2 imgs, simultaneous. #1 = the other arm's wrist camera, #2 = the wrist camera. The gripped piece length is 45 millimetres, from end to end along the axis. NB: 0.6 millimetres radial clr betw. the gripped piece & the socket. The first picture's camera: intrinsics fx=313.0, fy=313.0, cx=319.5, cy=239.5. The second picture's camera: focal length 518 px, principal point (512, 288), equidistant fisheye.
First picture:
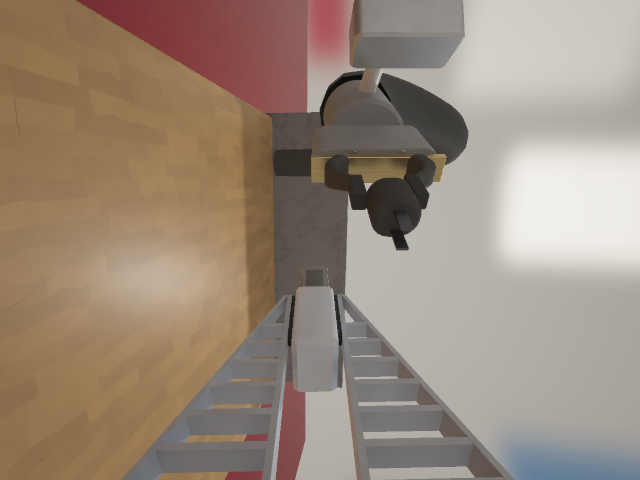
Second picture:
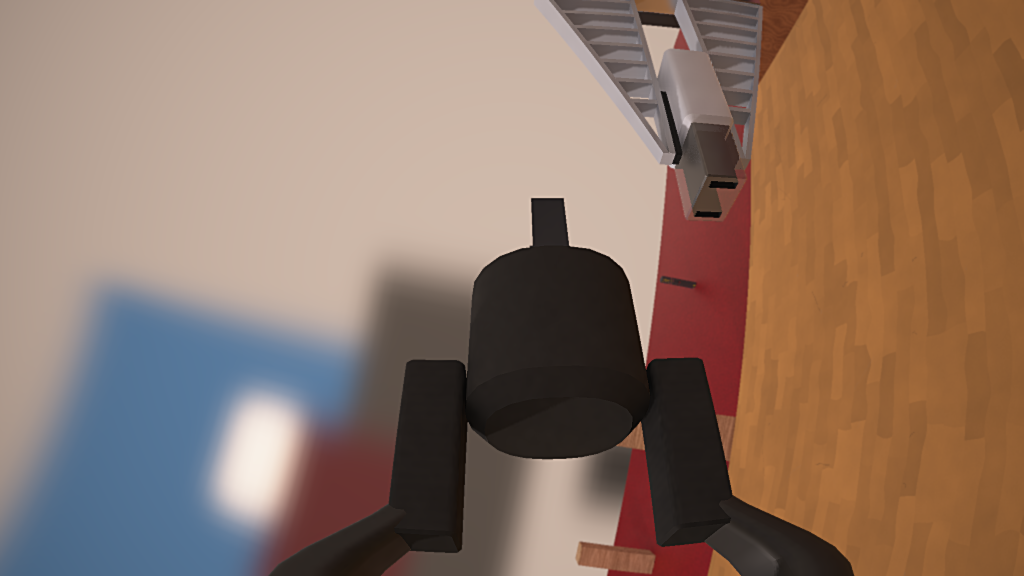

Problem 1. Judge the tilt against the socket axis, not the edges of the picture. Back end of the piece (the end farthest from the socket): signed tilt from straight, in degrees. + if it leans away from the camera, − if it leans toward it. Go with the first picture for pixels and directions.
-14°
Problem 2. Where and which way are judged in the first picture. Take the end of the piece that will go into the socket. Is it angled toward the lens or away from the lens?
Away from the lens
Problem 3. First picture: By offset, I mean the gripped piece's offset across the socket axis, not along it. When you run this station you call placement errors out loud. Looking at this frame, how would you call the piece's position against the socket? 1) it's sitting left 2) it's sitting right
2
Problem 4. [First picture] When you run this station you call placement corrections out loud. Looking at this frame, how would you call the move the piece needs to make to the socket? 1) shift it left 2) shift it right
1
